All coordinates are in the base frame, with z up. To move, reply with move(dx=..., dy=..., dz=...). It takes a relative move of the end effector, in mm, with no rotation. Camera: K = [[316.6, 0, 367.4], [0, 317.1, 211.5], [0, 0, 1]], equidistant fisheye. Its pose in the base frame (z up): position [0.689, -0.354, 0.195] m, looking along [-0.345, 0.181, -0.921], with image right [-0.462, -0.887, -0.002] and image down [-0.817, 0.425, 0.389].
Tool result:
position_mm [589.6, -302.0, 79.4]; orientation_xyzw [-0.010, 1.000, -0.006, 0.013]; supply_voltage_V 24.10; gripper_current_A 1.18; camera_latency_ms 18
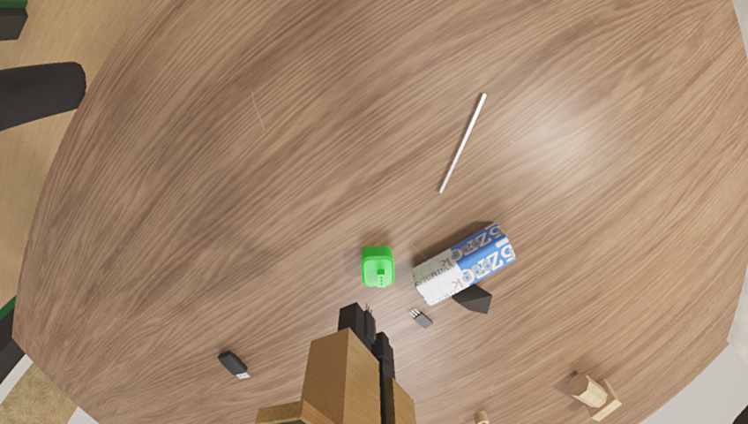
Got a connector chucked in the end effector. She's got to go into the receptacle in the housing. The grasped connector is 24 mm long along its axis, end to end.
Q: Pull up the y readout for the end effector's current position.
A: -302.0
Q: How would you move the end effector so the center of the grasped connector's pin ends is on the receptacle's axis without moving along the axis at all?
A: move(dx=-12.6, dy=-2.8, dz=0.0)
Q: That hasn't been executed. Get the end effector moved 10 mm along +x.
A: move(dx=10.0, dy=0.0, dz=0.0)
